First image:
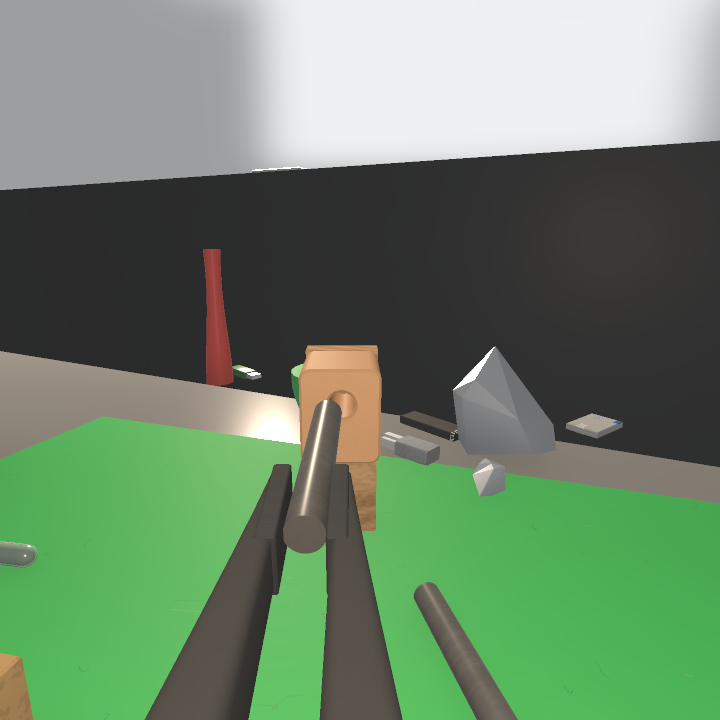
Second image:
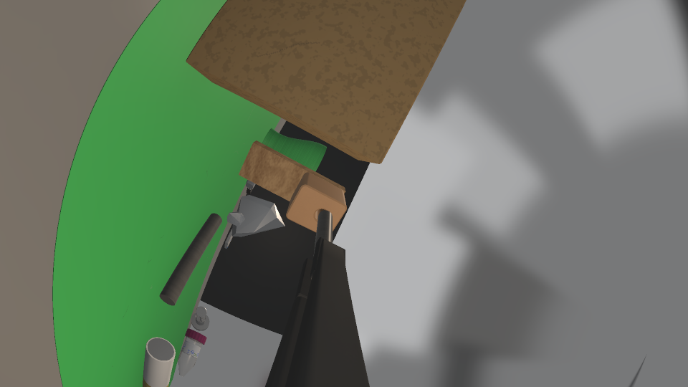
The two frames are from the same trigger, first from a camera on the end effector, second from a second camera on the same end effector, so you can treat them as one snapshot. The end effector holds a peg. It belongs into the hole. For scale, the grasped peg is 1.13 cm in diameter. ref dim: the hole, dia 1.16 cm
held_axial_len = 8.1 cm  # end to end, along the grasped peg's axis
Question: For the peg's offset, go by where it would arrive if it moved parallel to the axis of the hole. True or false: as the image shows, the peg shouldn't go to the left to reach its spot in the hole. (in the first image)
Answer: True
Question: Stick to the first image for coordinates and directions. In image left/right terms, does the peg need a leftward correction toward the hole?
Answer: No
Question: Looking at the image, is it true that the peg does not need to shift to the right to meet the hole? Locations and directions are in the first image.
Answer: No
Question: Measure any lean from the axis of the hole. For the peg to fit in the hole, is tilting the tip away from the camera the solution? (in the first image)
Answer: Yes
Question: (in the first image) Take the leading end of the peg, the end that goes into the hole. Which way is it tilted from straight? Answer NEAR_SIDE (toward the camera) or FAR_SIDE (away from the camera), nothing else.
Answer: NEAR_SIDE
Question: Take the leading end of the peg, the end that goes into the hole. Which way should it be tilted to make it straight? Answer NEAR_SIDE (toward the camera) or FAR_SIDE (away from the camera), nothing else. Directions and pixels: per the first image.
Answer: FAR_SIDE
